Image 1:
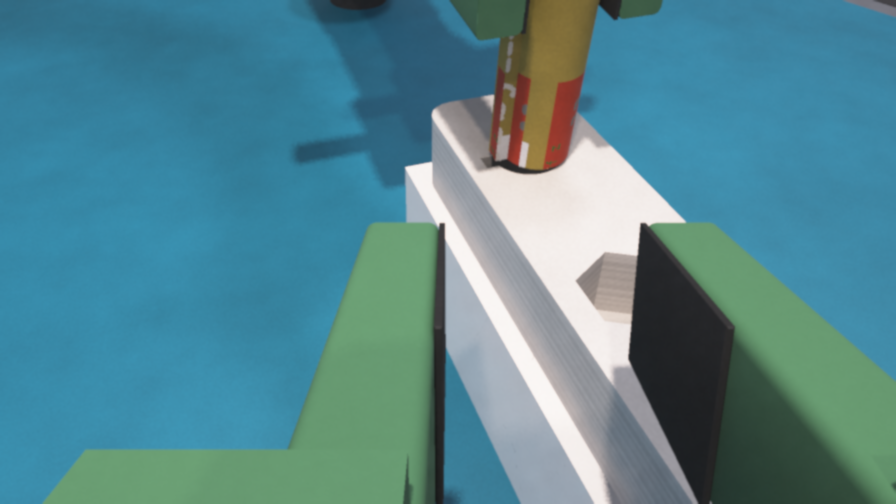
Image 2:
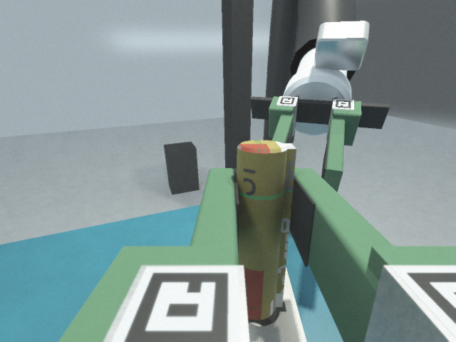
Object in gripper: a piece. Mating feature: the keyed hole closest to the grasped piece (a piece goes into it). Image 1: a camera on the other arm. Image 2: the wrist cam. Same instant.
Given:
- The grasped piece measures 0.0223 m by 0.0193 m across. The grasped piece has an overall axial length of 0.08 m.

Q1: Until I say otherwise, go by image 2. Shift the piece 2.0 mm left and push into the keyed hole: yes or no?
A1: No. That move goes the wrong way. Swing the piece's rear end 6° toward the camera, pivoting on its lower end. Move the piece 2.0 mm right. Then guide it straight in.

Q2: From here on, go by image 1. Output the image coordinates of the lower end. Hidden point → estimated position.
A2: (533, 150)

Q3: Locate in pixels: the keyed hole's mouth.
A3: (526, 154)

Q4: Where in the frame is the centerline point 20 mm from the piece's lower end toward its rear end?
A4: (543, 89)

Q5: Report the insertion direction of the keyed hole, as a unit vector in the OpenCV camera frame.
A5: [-0.02, 0.76, 0.64]

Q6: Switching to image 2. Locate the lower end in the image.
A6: (255, 304)

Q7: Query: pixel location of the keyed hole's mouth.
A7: (259, 306)

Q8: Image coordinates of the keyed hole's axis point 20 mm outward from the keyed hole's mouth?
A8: (261, 276)

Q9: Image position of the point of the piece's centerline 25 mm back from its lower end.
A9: (257, 262)

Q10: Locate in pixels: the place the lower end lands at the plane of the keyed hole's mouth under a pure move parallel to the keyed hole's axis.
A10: (255, 306)

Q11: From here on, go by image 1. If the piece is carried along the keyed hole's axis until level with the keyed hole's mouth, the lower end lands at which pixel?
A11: (533, 153)

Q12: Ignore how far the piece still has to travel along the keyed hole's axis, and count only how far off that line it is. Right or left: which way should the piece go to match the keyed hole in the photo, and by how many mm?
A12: Left, 1.9 mm

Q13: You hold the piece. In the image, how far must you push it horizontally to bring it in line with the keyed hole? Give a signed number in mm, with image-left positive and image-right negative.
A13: +1.9 mm
